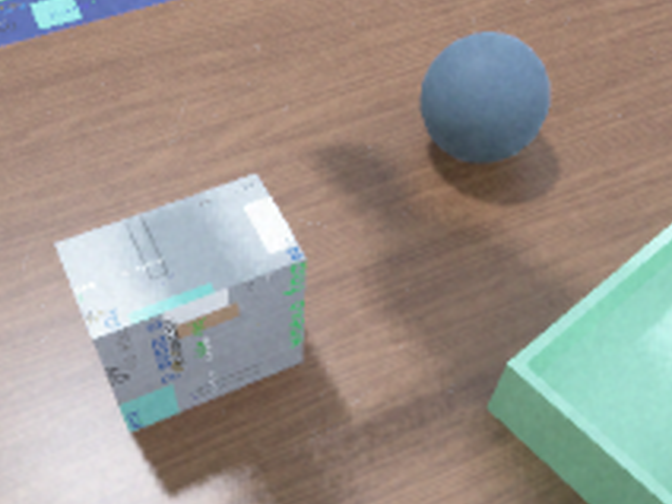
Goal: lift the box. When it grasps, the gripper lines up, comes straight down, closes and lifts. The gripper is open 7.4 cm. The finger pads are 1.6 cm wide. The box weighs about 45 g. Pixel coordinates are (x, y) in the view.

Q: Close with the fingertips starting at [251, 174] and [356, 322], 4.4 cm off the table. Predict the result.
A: A finger catches its edge, and pushes it aside.
